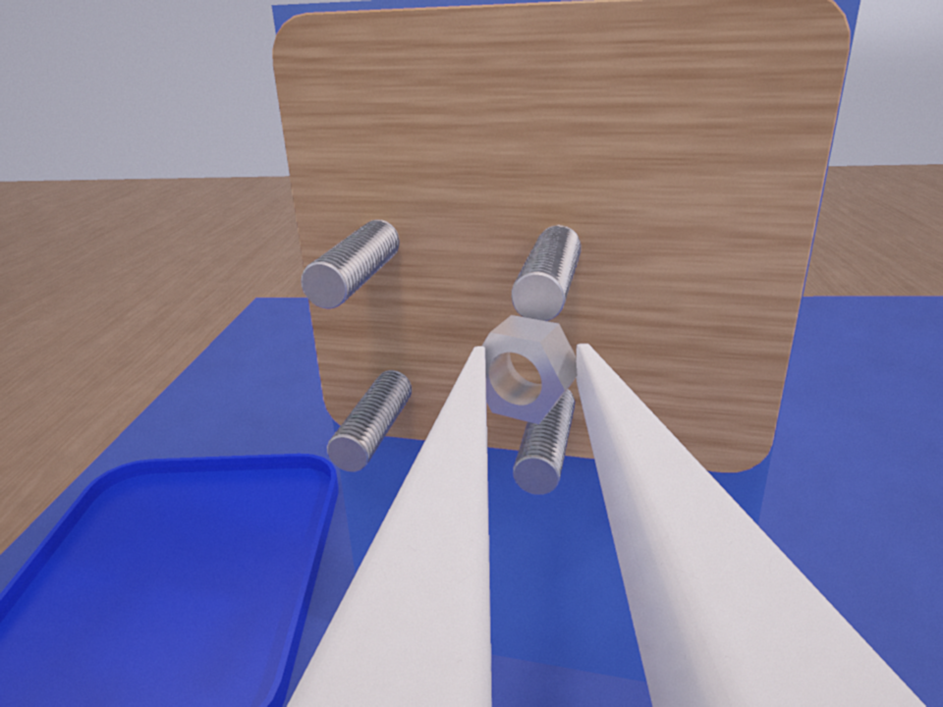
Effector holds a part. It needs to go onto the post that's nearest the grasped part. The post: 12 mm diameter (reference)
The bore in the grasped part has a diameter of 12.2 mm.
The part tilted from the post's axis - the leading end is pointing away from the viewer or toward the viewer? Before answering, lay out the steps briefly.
Leading end at (534, 359)
10 mm back along its center line: (515, 378)
If it were straight, that would be at (527, 380)
The difference has a component of 3.3 px away from the viewer
At about 4.16 px/mm, that's 3.3 / 4.16 = 0.8 mm
Its back end leans asin(0.8 / 10) = 5° that way, so its leading end points toward the viewer
Answer: toward

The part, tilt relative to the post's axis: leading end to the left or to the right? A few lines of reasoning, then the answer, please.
Leading end at (534, 359)
10 mm back along its center line: (515, 378)
If it were straight, that would be at (527, 380)
The difference has a component of 12.2 px to the left
At about 4.82 px/mm, that's 12.2 / 4.82 = 2.5 mm
Its back end leans asin(2.5 / 10) = 14° that way, so its leading end points to the right
Answer: right

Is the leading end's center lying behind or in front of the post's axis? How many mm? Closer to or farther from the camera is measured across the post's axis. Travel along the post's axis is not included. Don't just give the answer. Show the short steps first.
Leading end at (534, 359), post at (537, 298)
Gap along the axis ≈ 3.0 mm
Pushed straight on, it lands at (537, 353)
Its miss has a component of 51.5 px away from the viewer
Scale that way ≈ 4.12 px/mm
Offset = 51.5 / 4.12 = 12.5 mm
Answer: behind, 12.5 mm
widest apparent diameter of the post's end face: 53 px
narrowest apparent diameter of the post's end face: 49 px
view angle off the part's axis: 35°
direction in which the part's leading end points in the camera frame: [0.48, -0.40, 0.78]
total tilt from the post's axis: 15°
